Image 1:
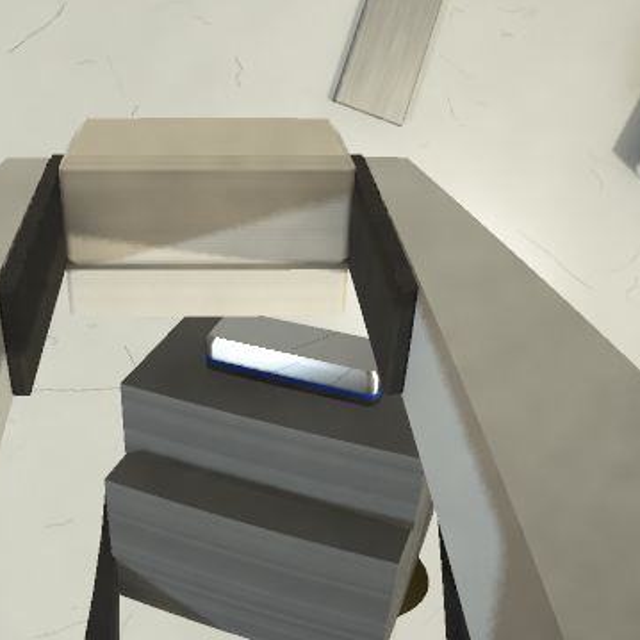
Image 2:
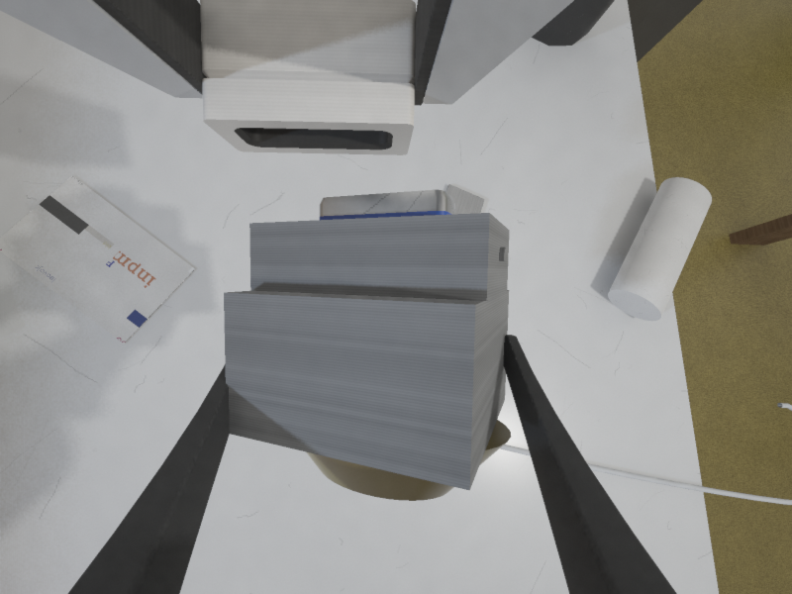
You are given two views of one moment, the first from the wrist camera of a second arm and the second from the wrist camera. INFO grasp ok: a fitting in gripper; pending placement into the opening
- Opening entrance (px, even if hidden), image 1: (207, 283)
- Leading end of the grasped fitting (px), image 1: (299, 339)
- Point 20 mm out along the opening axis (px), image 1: (207, 389)
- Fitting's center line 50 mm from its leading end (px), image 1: (285, 553)
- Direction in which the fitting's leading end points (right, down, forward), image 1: [0.01, -0.92, -0.39]
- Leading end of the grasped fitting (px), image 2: (385, 197)
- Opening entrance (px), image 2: (317, 139)
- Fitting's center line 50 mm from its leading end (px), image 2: (383, 413)
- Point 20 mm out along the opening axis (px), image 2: (317, 233)
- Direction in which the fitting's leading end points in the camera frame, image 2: [0.01, -1.00, -0.08]
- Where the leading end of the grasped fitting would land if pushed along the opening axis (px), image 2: (386, 144)
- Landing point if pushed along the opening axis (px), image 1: (302, 276)

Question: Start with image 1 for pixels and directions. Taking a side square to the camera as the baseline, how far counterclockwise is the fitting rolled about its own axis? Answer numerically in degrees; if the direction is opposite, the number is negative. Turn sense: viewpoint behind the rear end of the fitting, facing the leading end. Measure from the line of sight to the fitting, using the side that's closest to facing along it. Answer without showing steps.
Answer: 17.3

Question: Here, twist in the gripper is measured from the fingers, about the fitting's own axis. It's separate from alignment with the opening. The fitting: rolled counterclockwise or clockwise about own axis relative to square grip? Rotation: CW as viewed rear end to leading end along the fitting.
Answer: Counterclockwise

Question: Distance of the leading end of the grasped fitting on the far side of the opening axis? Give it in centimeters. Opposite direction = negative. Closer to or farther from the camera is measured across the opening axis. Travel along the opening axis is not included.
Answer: 0.3

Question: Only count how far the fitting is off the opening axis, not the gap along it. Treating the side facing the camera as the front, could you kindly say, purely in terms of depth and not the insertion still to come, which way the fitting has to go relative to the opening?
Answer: Toward the front

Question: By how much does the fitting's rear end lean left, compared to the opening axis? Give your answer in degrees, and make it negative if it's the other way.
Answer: 0.0

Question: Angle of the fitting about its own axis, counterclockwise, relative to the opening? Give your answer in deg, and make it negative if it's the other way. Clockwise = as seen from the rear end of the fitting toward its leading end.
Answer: 24.5
